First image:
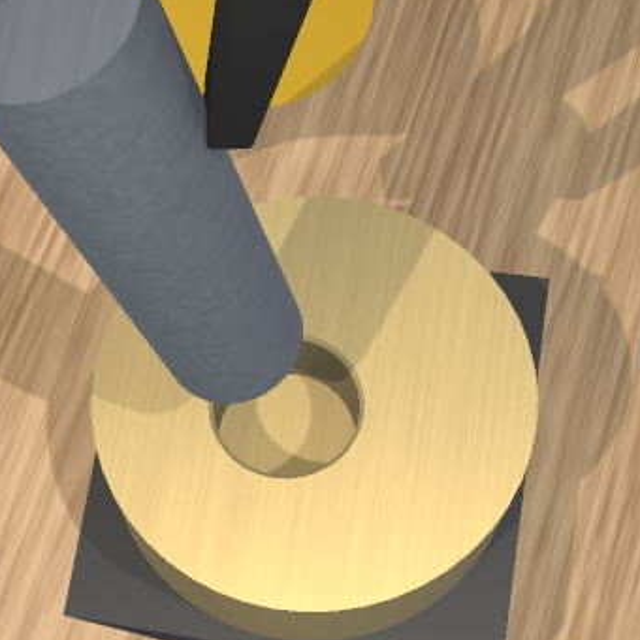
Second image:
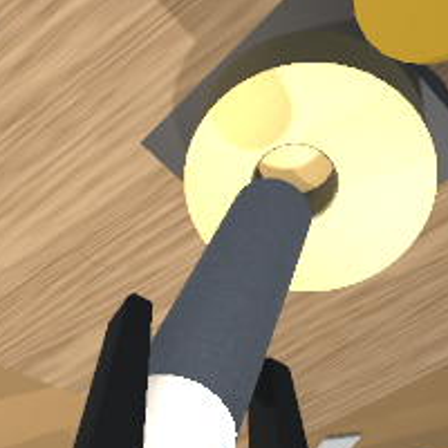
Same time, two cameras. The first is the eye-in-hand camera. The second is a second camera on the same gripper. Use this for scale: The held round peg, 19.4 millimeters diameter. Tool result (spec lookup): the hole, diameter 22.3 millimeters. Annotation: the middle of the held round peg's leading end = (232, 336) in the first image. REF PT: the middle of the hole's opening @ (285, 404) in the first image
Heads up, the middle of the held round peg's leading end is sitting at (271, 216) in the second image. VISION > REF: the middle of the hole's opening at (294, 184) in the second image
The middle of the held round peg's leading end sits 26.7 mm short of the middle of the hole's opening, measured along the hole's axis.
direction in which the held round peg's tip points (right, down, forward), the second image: [0.25, -0.52, 0.82]
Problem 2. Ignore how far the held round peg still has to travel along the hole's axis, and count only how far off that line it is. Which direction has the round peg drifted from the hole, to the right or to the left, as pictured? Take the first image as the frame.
It has drifted to the left.
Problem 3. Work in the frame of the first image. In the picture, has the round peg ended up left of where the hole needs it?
Yes
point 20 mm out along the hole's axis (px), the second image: (292, 220)
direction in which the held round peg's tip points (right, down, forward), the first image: [0.33, 0.26, 0.91]
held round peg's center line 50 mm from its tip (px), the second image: (222, 321)
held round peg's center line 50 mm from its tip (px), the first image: (134, 171)
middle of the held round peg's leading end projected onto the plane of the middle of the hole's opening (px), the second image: (275, 167)
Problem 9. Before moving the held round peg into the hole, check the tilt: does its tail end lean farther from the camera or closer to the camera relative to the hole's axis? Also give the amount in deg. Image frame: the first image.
0°
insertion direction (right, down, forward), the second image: [0.12, -0.61, 0.79]
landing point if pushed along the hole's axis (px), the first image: (239, 400)
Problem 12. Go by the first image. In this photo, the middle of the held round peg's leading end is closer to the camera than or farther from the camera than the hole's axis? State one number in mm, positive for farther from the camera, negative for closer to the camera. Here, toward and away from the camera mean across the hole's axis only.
1.3
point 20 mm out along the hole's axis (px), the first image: (284, 358)
